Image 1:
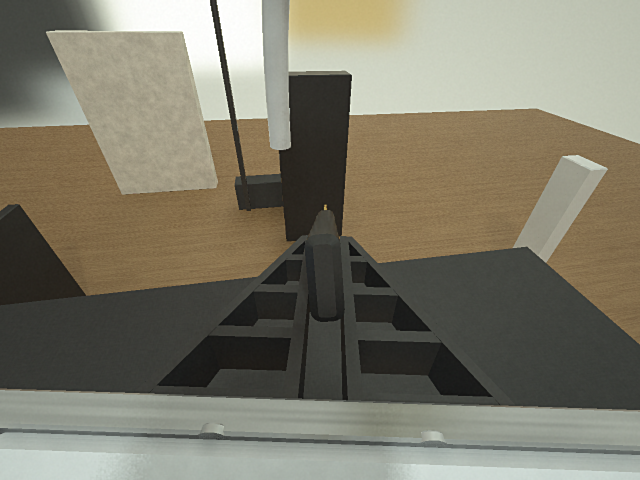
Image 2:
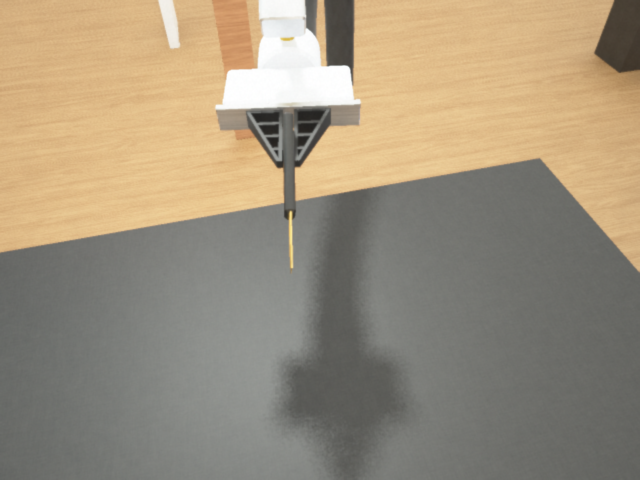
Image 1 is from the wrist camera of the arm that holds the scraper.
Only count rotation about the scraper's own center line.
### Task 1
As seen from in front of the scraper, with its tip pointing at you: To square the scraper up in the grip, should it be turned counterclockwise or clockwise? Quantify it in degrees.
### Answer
Counterclockwise, 6°
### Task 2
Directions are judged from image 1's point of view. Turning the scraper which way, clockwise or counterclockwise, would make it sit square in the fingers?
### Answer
Clockwise
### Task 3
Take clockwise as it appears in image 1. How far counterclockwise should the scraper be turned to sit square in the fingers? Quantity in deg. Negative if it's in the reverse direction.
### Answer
-6
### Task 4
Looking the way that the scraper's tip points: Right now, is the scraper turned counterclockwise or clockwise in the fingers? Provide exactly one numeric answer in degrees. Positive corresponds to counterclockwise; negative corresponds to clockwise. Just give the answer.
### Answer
6
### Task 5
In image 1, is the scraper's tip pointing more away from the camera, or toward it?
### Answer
Away
